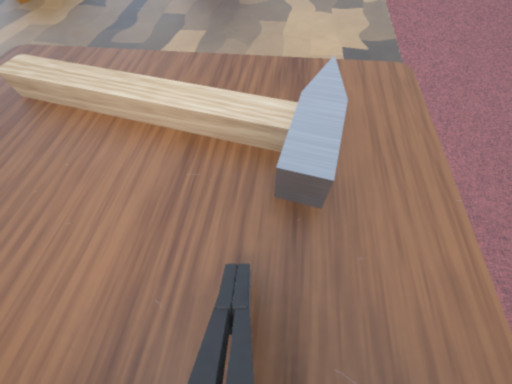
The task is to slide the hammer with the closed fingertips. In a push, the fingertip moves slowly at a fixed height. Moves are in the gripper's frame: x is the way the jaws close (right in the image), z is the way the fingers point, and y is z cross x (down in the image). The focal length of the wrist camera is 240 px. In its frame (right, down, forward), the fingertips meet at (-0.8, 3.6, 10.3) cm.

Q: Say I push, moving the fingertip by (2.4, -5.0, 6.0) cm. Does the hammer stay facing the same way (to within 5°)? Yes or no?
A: Yes

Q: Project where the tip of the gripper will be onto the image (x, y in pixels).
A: (283, 140)

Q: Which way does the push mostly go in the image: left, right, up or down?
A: up
